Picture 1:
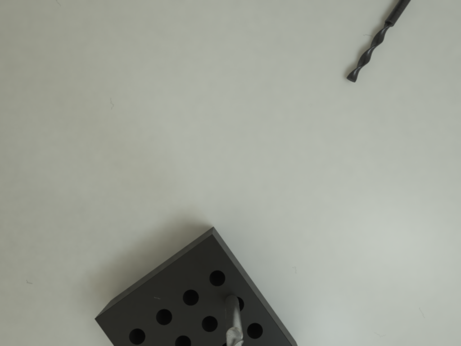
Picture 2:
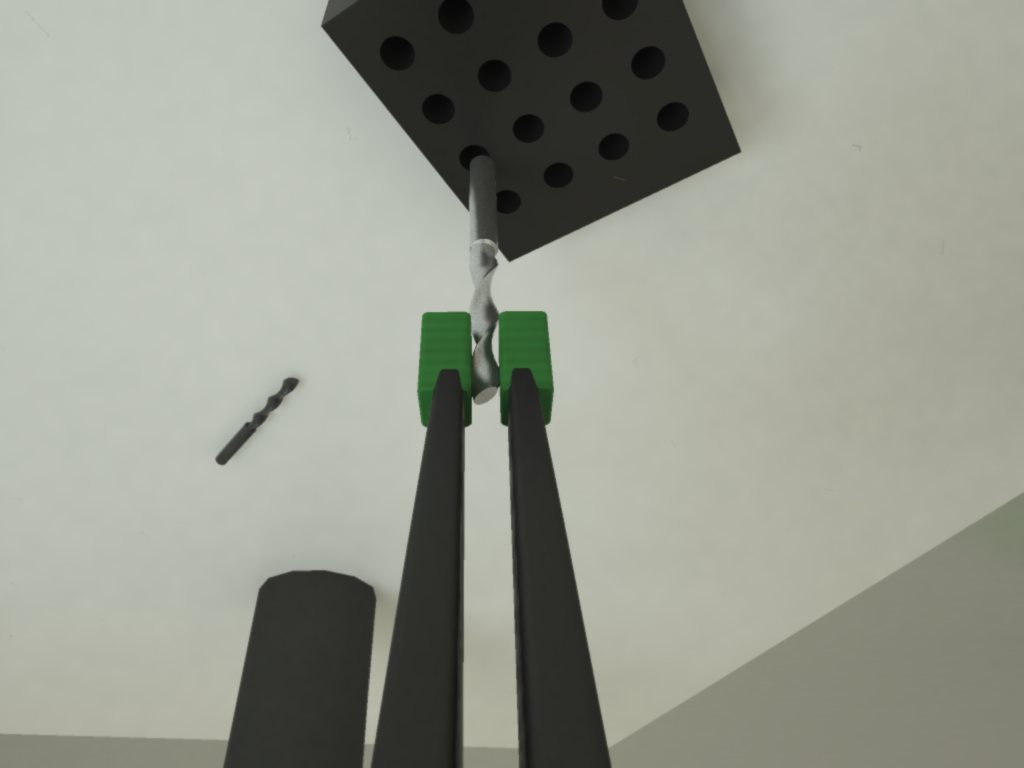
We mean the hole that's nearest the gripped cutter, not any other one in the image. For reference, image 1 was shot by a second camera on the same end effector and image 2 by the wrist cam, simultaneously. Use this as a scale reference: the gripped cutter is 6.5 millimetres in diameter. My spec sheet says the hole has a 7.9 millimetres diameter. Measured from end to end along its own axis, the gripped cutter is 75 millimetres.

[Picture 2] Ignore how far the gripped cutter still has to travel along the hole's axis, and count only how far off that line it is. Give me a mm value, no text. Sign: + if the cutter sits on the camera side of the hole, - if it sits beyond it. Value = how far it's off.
-1.8

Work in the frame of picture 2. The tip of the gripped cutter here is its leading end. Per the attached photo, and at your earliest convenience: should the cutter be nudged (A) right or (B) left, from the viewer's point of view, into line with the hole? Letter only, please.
B

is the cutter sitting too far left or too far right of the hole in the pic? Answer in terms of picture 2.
too far right

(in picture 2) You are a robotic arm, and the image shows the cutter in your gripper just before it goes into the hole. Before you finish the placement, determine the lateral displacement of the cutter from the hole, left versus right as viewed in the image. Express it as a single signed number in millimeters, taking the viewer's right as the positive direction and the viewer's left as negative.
+2.0 mm
